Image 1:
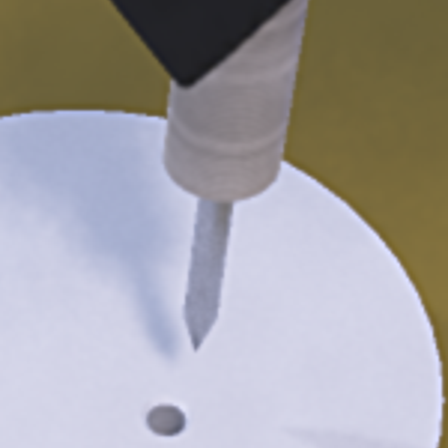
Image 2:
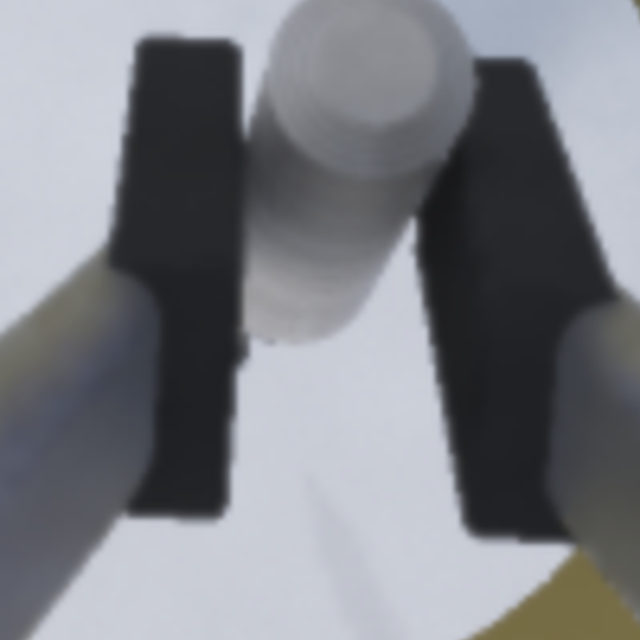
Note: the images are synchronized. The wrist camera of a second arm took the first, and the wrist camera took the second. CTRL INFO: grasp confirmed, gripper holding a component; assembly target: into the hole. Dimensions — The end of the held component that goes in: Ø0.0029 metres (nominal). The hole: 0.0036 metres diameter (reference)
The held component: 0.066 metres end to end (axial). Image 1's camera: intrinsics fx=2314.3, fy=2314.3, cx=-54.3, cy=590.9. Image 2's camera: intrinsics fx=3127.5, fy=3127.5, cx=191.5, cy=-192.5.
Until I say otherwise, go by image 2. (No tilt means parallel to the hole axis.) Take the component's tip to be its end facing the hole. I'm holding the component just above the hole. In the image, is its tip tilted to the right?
No
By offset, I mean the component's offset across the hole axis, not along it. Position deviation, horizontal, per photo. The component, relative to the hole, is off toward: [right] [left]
Right
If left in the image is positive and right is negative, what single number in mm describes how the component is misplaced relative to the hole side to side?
-2.4 mm
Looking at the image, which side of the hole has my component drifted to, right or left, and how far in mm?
Right, 2.4 mm
